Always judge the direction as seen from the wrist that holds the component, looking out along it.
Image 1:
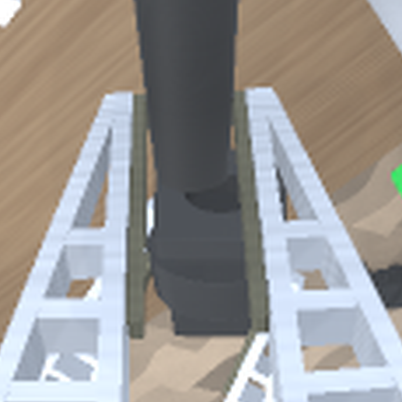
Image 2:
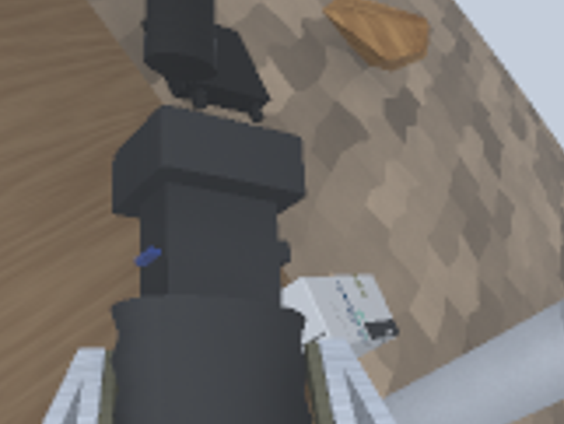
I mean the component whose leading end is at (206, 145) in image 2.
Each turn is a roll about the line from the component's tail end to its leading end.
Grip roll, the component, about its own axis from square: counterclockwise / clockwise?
Clockwise
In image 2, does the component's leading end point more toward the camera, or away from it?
Away
